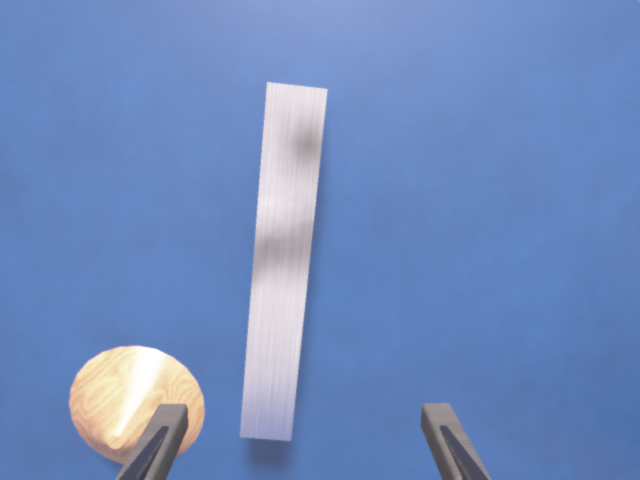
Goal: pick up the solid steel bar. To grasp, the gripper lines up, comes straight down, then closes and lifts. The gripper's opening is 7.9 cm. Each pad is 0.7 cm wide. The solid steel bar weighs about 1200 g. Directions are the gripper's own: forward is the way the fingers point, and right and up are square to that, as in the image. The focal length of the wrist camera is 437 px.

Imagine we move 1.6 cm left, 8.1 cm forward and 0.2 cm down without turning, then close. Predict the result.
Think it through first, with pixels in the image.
Open fingertips: [198, 325] and [350, 326]
Their height above the table: 2.5 cm
Way in: clear.
The fingers overlap it by 0.6 cm from their tips.
Width at the pads: 2.7 cm
Once gripped, the pads press on it about 5° from head-on.
Weight: about 1200 g
Center of mass: [281, 268], 2.9 cm horizontally from the middle of where it's gripped
That's more twist than the pads can resist.
Answer: It swings in the fingers, since they grip too far from its center of mass.
